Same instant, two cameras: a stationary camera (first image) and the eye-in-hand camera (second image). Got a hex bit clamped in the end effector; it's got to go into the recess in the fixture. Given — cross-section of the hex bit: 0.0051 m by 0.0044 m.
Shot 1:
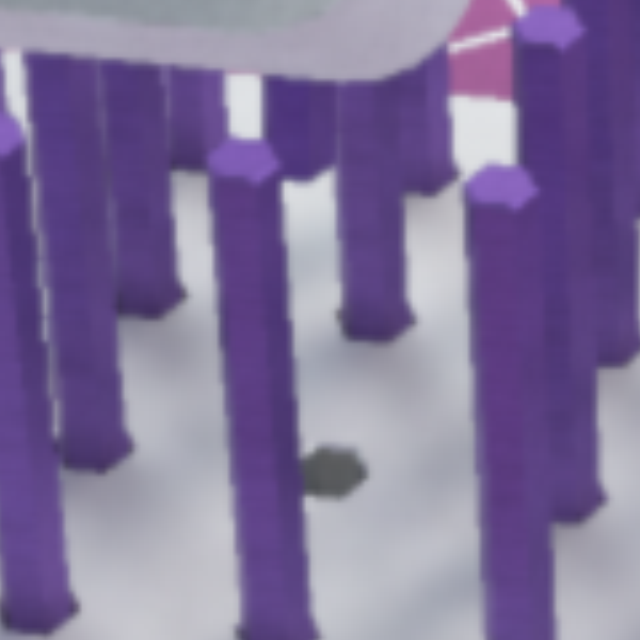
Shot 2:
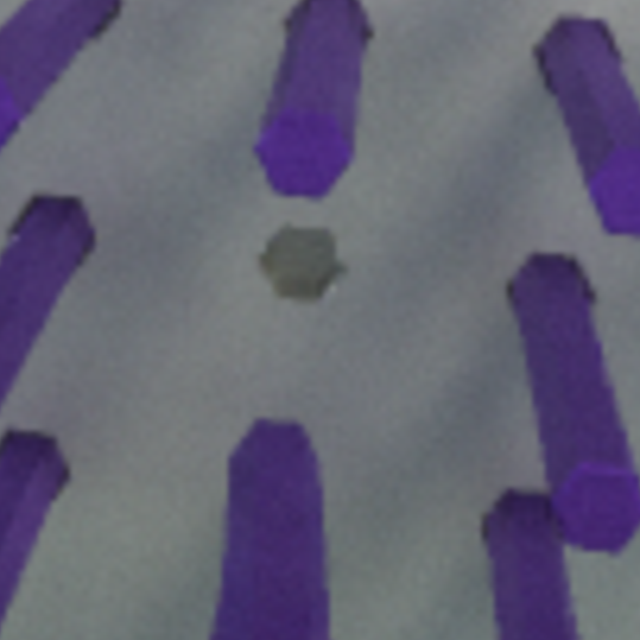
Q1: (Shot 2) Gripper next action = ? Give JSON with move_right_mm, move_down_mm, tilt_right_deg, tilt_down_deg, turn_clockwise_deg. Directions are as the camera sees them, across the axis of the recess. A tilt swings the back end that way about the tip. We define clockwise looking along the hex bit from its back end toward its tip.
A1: {"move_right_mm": 0.2, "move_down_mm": -3.2, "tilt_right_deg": -3, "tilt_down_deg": 2, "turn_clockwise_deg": 0}
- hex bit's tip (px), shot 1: [297, 164]
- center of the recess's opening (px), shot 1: [328, 470]
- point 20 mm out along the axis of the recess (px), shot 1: [314, 258]
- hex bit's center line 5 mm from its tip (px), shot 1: [298, 107]
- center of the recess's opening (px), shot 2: [301, 265]
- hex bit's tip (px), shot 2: [274, 458]
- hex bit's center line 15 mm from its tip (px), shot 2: [274, 547]
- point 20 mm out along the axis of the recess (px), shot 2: [287, 345]
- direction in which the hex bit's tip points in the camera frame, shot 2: [-0.03, 0.02, 1.00]
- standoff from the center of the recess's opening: 31.3 mm
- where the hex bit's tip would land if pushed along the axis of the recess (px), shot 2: [298, 312]
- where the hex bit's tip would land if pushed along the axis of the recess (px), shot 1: [320, 502]
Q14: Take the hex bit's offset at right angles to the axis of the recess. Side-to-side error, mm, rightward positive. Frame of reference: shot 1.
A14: -0.7 mm
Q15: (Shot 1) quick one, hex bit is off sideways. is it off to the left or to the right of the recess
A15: to the left
